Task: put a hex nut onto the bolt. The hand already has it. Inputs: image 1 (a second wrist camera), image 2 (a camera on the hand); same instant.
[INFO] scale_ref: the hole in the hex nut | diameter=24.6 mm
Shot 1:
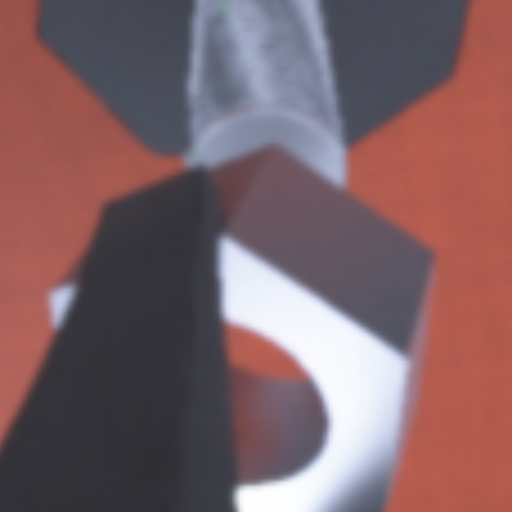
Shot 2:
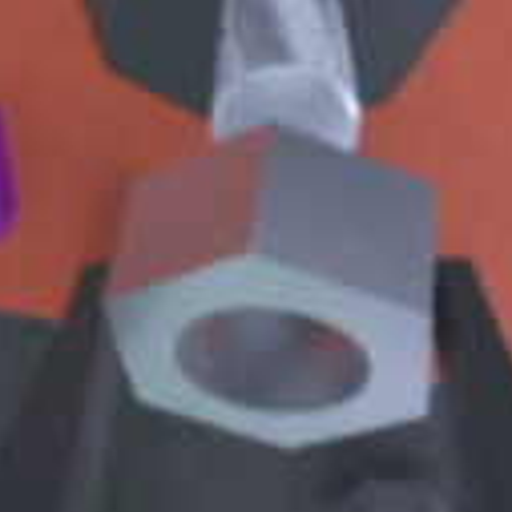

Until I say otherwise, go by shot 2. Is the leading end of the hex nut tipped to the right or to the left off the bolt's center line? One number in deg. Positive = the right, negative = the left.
8

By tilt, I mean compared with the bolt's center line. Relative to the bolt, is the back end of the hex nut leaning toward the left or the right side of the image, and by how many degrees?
Toward the left side, 8 degrees

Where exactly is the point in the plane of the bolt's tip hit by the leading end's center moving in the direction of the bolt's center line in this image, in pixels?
(286, 130)

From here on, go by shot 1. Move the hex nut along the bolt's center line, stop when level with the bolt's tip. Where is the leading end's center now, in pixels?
(267, 181)

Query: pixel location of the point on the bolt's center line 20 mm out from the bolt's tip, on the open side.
(270, 260)

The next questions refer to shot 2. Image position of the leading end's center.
(290, 236)

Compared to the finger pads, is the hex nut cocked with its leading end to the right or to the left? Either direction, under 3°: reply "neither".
right

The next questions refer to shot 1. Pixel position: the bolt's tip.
(266, 181)

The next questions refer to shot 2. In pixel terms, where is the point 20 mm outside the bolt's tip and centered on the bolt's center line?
(288, 200)

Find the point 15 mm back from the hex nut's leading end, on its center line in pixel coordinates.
(276, 328)

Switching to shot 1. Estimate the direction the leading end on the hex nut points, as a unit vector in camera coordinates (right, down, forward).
[0.33, -0.49, 0.81]

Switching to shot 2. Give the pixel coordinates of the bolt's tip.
(285, 130)

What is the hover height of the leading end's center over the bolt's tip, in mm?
28.7

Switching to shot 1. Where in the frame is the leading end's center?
(272, 300)

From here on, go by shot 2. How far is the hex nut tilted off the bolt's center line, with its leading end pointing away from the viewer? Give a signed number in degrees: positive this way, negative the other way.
-15

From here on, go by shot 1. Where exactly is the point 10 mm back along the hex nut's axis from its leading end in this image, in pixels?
(249, 349)
